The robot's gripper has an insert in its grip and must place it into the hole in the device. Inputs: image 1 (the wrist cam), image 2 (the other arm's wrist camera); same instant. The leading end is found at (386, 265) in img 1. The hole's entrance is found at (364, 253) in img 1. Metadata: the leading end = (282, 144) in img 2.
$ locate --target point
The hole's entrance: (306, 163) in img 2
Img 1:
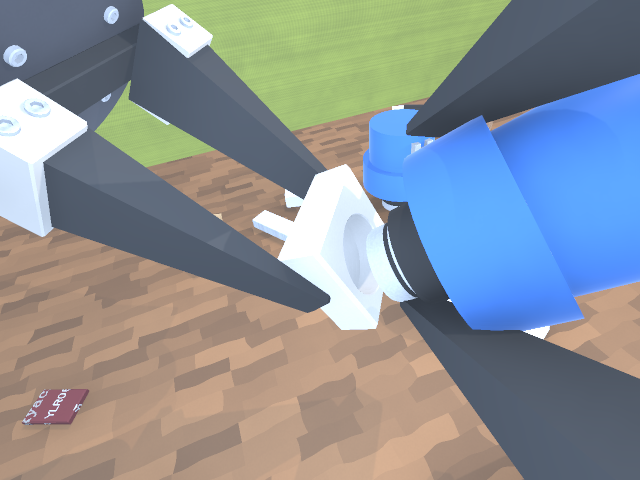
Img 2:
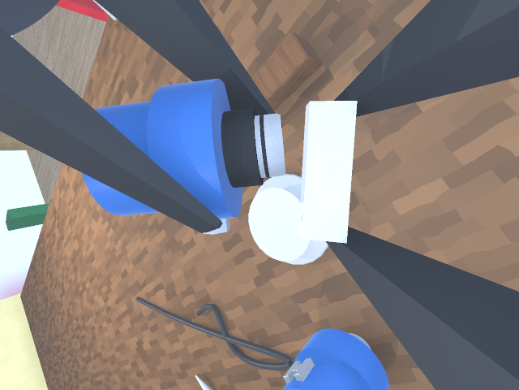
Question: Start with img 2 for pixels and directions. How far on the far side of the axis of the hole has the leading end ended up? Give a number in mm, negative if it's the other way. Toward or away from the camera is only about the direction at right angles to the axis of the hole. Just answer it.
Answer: -0.3
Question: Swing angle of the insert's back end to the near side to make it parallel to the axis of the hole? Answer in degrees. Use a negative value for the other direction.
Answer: -9
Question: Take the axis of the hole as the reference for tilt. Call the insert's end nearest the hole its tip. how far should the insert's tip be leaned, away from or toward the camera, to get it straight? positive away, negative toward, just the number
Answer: -9°
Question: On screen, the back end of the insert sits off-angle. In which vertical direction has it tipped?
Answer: Down
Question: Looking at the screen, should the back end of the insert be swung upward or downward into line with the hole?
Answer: upward
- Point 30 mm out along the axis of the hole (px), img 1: (447, 239)
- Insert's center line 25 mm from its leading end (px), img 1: (458, 237)
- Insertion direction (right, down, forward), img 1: [-0.82, 0.19, 0.54]
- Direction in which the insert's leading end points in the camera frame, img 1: [-0.77, 0.39, 0.51]
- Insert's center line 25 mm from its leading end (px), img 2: (225, 150)
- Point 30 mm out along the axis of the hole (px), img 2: (238, 161)
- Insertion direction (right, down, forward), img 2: [0.98, 0.06, -0.21]
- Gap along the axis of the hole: 10.2 mm
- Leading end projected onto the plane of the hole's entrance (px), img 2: (307, 145)
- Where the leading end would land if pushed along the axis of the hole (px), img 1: (360, 268)
